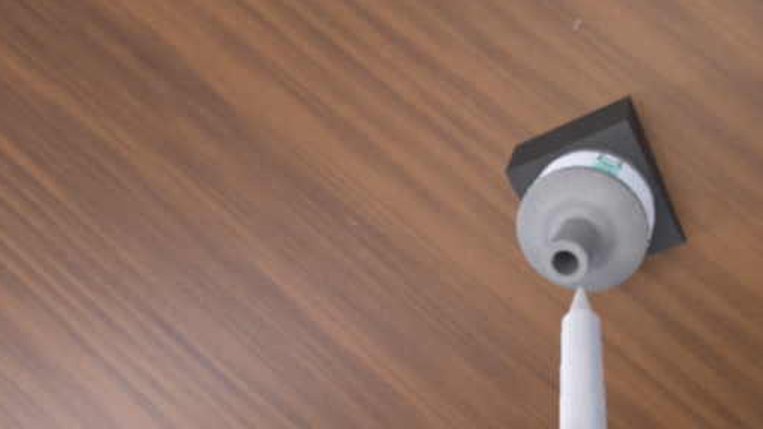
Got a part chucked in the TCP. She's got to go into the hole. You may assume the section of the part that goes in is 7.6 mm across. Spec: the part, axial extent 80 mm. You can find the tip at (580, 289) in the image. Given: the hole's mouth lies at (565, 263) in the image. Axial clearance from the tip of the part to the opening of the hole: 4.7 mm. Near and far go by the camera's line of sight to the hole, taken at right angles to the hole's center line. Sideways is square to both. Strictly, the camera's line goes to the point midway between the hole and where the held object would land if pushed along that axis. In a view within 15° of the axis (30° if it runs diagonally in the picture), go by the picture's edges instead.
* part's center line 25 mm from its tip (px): (581, 342)
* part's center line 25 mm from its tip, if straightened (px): (559, 337)
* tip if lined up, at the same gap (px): (561, 270)
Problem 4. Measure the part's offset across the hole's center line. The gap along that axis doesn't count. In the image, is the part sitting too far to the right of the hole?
Yes
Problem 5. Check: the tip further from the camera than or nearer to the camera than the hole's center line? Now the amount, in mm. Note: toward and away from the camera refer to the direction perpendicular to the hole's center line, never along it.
2.8 mm further
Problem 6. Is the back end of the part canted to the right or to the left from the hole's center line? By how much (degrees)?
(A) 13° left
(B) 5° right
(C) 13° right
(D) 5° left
C
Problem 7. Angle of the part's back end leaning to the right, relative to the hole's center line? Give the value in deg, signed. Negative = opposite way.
13
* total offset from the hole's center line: 7.6 mm
